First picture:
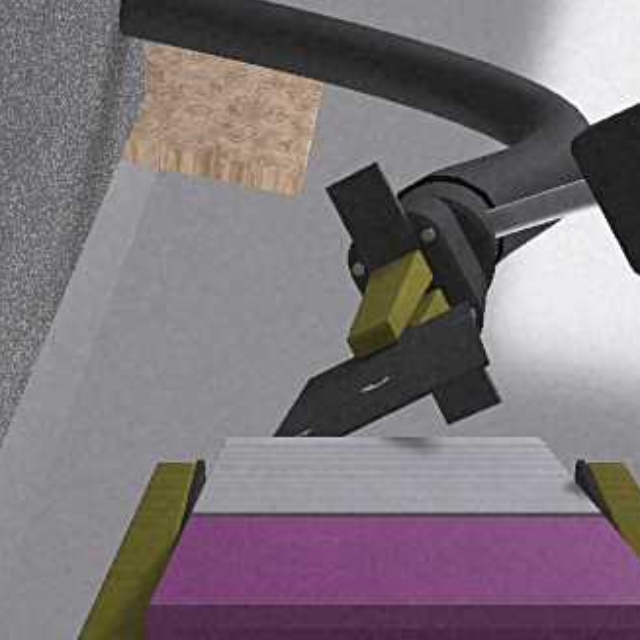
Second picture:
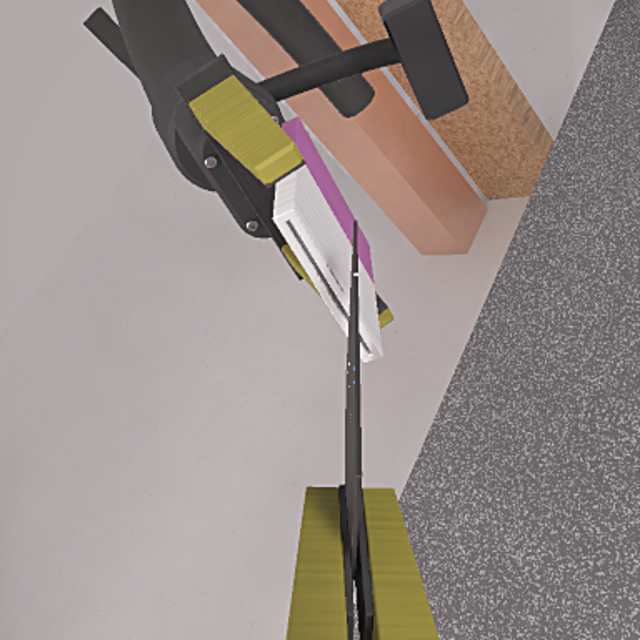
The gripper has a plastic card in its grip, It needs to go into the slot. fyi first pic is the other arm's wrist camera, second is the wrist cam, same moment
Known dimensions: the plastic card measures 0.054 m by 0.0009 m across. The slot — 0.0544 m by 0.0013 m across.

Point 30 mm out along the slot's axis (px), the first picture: (375, 410)
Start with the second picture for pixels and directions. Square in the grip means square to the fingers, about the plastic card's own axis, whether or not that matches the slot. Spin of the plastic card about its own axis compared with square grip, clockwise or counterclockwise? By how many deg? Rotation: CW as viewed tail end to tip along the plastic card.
0 deg
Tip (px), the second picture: (351, 305)
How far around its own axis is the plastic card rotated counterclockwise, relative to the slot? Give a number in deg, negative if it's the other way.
-27
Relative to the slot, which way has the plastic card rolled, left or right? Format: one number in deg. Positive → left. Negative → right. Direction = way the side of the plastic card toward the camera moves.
-27
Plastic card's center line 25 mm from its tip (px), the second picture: (351, 361)
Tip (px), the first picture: (365, 423)
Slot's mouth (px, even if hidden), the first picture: (382, 454)
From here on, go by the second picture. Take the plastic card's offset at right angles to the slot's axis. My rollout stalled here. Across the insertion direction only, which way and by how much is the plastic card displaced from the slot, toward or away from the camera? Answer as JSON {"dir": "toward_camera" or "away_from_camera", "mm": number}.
{"dir": "away_from_camera", "mm": 1.0}
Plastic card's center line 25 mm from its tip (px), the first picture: (374, 391)
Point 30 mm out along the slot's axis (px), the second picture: (334, 368)
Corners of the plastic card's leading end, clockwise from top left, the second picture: (353, 224), (357, 224), (348, 376), (345, 376)
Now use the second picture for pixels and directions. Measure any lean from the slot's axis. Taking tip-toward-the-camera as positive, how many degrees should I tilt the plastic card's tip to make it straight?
6 degrees
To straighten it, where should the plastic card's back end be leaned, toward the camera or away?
It should be leaned away from the camera.
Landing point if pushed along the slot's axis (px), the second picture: (350, 294)
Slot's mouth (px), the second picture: (331, 293)
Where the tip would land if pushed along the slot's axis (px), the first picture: (366, 430)
